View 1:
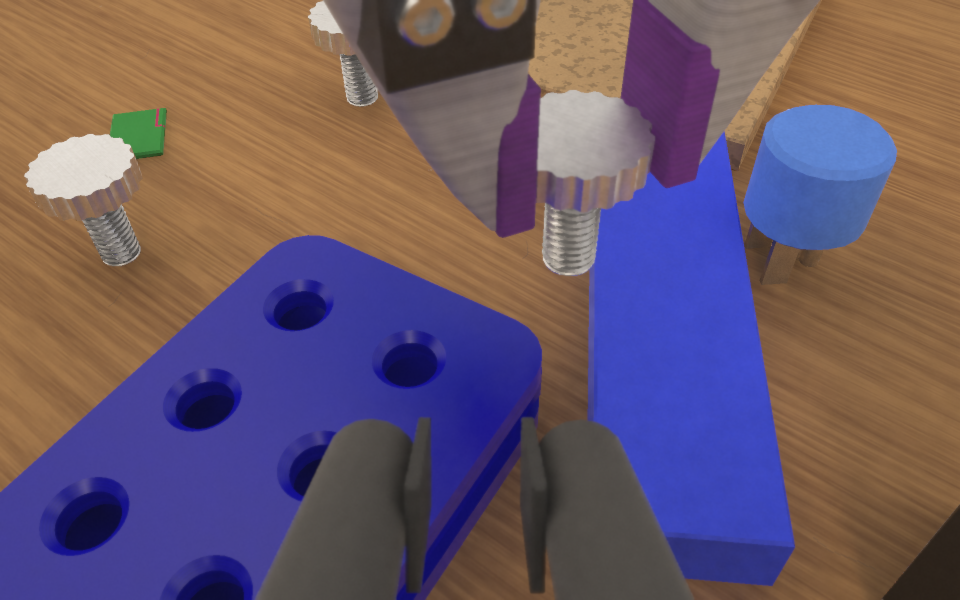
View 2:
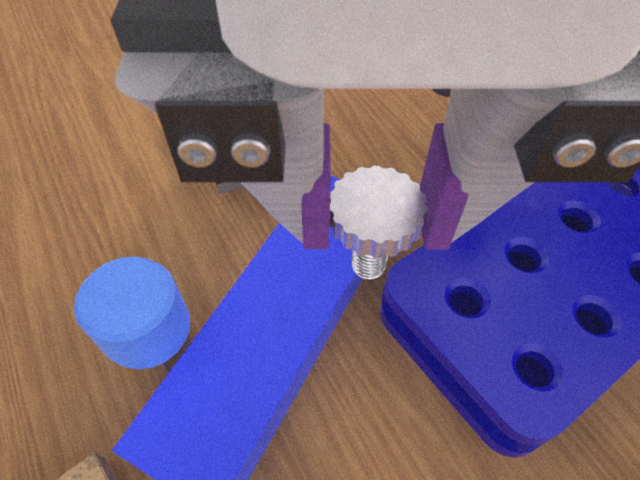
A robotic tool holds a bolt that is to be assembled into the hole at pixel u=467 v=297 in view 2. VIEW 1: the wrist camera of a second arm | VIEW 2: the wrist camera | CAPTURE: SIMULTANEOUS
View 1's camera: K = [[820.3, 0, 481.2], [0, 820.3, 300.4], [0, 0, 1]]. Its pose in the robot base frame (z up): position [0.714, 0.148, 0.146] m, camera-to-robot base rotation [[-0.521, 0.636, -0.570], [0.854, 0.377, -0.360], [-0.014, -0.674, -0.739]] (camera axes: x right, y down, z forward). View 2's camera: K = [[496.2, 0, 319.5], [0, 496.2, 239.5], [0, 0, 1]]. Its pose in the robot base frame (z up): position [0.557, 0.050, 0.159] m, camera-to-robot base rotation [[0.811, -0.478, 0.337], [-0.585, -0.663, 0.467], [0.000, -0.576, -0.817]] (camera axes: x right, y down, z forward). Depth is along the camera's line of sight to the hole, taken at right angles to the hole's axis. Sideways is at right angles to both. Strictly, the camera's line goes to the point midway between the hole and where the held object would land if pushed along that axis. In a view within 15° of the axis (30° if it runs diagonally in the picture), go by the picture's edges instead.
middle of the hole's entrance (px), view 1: [409, 358]
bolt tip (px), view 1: [568, 258]
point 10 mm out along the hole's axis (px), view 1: [404, 324]
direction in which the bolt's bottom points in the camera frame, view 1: [0.01, 0.67, 0.74]
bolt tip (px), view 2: [368, 265]
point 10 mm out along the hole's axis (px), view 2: [475, 281]
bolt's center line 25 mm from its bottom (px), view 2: [376, 211]
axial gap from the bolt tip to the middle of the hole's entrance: 15.9 mm
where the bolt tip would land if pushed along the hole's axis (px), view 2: [364, 292]
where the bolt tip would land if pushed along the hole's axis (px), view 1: [563, 315]
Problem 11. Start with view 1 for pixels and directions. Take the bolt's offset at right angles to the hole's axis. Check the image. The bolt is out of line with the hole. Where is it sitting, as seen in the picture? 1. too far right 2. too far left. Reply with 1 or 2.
1
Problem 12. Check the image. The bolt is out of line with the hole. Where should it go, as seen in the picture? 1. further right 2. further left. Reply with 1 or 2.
2
